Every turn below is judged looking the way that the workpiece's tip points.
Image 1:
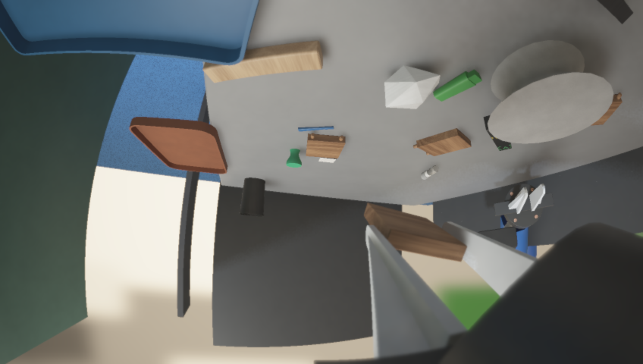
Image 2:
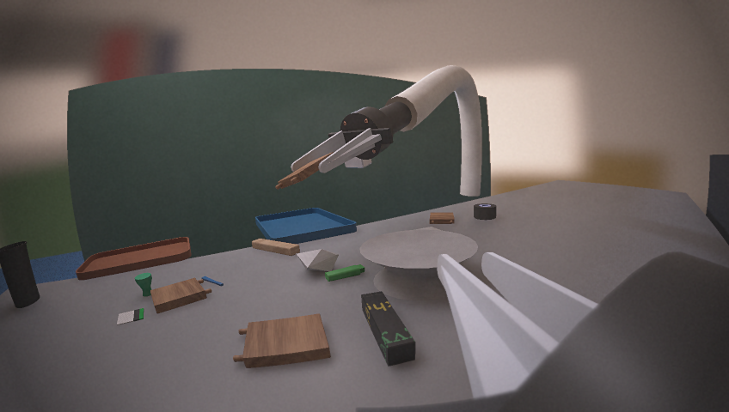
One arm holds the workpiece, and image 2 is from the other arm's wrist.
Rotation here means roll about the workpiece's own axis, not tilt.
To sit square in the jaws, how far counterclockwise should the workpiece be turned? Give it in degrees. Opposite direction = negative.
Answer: 15
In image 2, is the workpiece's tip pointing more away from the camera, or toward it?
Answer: toward
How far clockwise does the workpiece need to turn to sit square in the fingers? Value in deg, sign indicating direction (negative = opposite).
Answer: -15
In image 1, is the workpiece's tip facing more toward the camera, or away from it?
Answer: away
